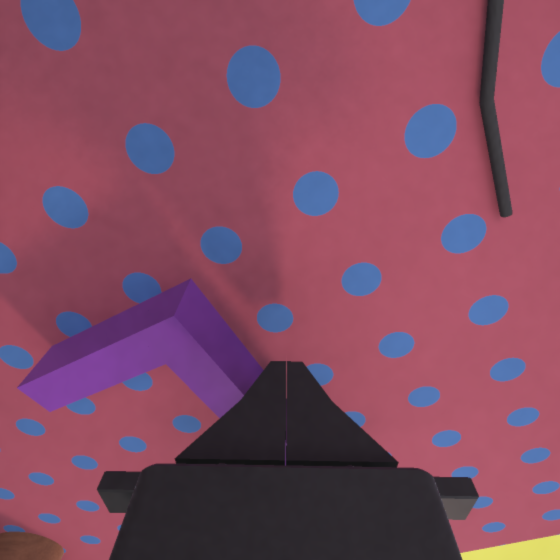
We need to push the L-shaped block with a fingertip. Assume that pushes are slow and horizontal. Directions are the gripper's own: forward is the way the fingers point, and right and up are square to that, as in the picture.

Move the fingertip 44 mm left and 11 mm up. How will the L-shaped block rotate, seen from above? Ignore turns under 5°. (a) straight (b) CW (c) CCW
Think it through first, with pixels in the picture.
The push goes from (286, 368) to (179, 348).
In the picture, it goes mostly left.
The center of mass is at (192, 377). Projected to the push's height, it's at (190, 384).
The push's line passes above the center of mass.
Pushing left, above the center of mass, turns it counterclockwise.
Answer: c

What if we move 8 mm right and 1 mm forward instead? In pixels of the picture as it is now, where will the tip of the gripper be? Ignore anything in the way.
(305, 367)

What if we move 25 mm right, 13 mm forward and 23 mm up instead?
(347, 307)
